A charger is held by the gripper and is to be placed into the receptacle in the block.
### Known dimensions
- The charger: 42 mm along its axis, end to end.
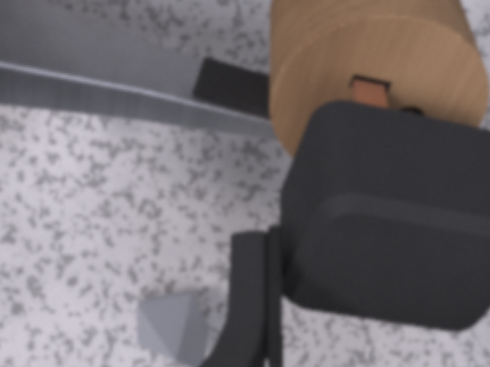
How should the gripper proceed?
It's lined up and straight, so slide it straight in.
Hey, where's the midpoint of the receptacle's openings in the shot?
[382, 113]
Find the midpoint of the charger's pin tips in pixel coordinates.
[380, 112]
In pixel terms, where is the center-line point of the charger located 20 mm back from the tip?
[392, 182]
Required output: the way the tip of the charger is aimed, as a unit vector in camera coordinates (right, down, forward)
[0.00, -0.70, 0.72]
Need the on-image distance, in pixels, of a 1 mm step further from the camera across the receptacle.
3.6
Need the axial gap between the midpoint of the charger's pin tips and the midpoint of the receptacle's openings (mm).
0
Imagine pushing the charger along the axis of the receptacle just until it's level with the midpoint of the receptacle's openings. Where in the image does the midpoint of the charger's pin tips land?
[380, 112]
